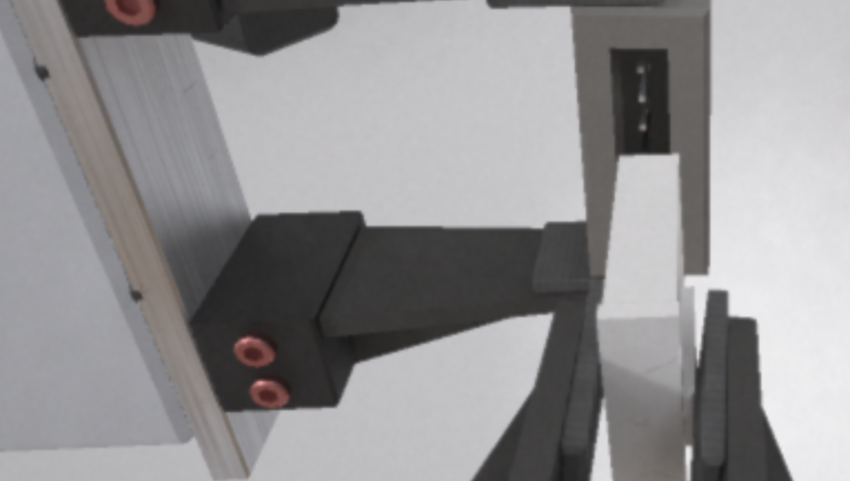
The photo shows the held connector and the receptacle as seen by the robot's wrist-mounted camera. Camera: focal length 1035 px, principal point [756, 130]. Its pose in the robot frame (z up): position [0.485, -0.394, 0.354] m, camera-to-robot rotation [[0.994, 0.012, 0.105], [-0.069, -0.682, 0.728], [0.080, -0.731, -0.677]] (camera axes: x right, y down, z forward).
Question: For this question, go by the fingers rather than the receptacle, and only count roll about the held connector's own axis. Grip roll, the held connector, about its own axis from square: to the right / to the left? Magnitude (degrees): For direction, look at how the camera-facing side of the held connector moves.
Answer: 7 degrees left
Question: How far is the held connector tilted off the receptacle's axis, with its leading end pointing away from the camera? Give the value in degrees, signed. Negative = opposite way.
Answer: 2
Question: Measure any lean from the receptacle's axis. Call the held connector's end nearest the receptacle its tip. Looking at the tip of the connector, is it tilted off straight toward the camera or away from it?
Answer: Away
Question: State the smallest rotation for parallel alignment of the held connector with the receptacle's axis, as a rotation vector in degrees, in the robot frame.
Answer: [2, 0, -1]
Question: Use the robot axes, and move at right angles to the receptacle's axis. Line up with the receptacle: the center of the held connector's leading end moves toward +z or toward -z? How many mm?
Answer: 5.1 mm +z
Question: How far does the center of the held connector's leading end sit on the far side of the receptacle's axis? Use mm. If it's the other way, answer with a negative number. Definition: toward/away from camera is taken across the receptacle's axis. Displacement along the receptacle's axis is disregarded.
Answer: 5.1
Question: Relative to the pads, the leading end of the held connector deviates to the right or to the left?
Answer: Left
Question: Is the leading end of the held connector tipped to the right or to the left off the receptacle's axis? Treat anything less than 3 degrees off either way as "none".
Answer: none
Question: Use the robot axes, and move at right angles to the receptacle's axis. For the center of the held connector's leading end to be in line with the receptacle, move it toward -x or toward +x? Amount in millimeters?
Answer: 2.5 mm -x
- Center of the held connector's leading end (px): [654, 240]
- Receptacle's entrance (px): [642, 133]
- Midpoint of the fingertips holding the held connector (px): [655, 334]
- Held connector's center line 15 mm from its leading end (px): [650, 322]
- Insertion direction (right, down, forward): [-0.03, -0.52, 0.85]
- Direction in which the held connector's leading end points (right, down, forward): [-0.06, -0.49, 0.87]
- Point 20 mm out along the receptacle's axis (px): [630, 225]
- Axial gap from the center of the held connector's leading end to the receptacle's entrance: 15.7 mm
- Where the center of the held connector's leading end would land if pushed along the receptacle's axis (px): [660, 167]
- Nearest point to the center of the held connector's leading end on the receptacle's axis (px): [633, 203]
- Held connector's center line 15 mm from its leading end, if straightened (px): [646, 326]
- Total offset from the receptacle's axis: 5.8 mm
